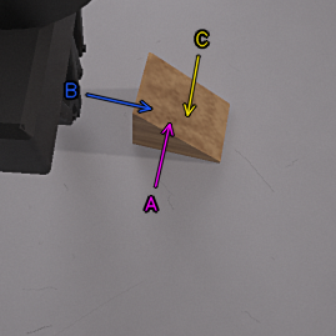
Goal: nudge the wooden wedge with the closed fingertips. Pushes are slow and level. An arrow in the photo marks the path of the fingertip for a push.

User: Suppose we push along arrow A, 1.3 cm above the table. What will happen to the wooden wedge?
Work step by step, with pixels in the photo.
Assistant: The push goes from (155, 186) to (169, 124).
In the photo, it goes mostly up.
The center of mass is at (171, 111).
The push's line passes through the center of mass.
Pushing up, through the center of mass, slides it with almost no turn.
Answer: It slides along with almost no turn.
